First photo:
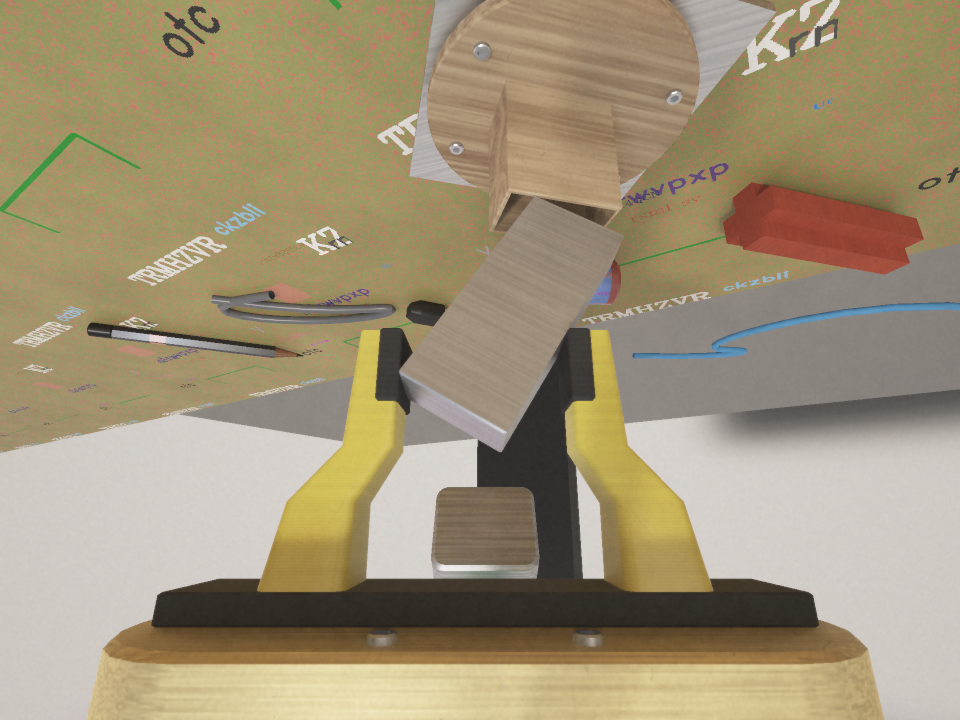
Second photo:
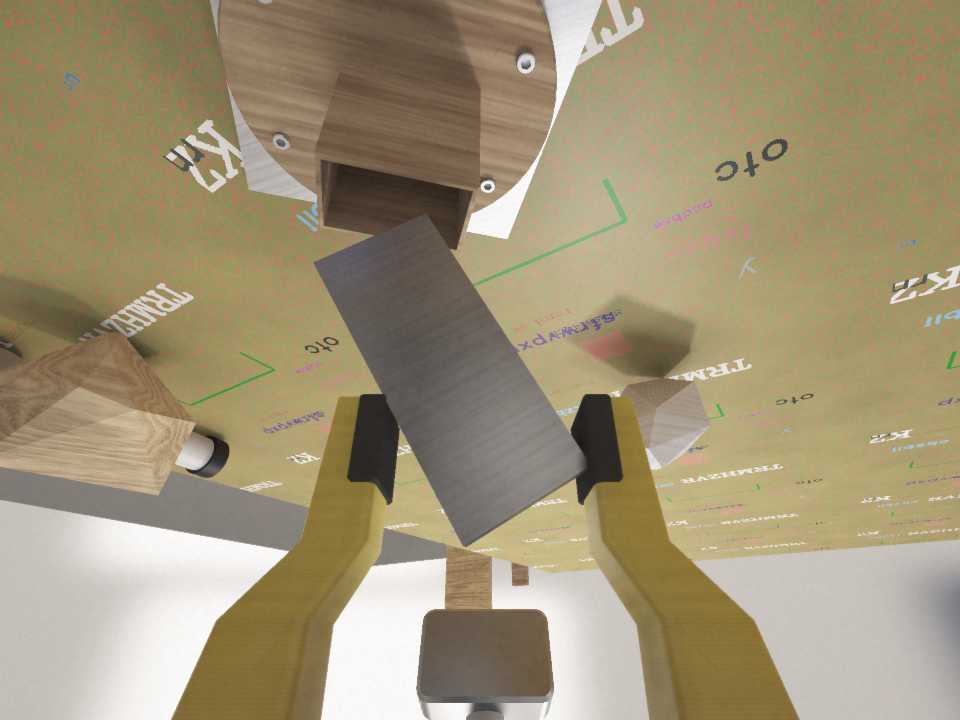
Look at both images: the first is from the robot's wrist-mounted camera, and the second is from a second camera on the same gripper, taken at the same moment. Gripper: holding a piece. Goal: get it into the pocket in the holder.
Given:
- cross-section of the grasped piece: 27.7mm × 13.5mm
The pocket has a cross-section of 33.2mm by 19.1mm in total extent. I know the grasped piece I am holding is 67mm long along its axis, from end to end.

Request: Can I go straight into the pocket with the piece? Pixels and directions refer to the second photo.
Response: Not yet. Tilt the piece's tail end 32° left, pivoting on its tip. Turn it 14° clockwise, as seen from its tail end. Shift the piece 2.9 mm right and 7.4 mm towards the camera. Then slide it straight in.
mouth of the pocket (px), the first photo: (553, 220)
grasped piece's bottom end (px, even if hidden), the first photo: (574, 231)
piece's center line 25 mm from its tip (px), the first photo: (534, 289)
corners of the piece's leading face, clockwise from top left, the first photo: (536, 196), (622, 235), (609, 264), (530, 228)
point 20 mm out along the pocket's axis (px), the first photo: (556, 278)
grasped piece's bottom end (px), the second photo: (375, 253)
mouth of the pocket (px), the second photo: (395, 209)
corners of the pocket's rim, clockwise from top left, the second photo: (320, 159), (473, 191), (456, 250), (323, 225)
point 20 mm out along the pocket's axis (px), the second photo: (385, 273)
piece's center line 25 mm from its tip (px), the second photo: (424, 337)
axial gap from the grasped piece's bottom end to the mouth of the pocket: 8.0 mm
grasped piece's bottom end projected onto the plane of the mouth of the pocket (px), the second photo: (379, 229)
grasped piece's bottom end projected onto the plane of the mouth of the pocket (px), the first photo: (572, 208)
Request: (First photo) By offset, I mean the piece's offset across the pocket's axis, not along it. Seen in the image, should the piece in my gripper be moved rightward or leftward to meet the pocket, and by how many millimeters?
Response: Leftward, 6.0 mm
